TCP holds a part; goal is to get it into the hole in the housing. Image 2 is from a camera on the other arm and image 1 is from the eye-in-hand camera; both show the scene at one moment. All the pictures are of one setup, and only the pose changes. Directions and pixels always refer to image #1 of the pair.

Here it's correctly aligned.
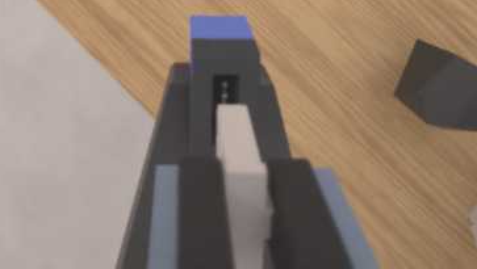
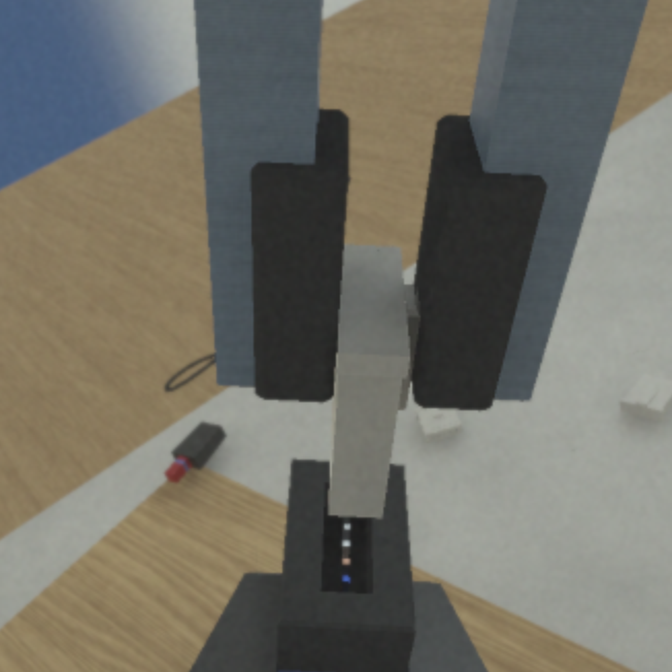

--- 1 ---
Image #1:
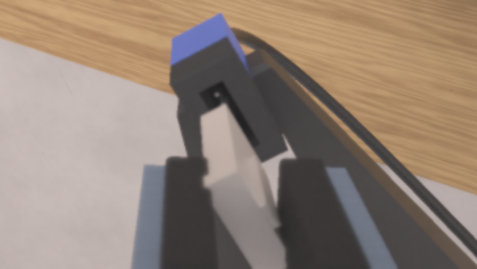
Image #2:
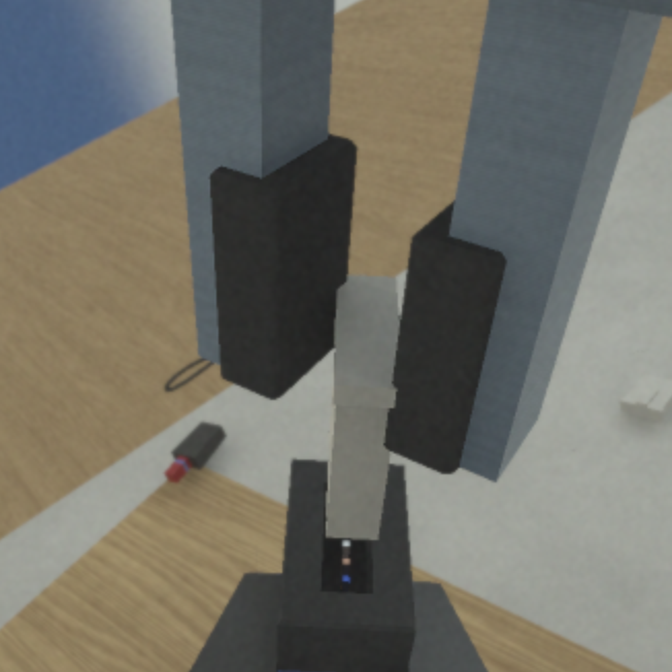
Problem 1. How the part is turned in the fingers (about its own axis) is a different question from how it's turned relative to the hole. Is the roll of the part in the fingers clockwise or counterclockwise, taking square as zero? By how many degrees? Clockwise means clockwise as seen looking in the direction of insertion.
counterclockwise, 30°

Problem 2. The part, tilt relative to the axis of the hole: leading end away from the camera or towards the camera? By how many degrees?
0°

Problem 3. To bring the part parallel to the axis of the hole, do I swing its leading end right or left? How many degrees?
0°
